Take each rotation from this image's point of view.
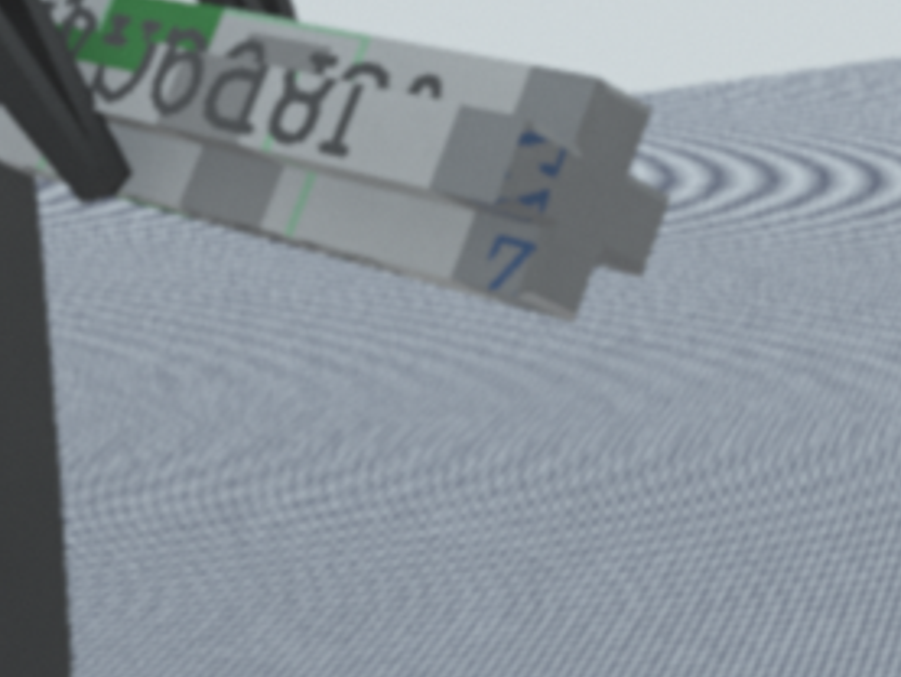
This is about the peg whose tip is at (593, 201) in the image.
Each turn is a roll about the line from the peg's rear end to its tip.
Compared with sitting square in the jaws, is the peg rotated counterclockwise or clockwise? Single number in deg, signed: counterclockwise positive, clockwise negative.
-30
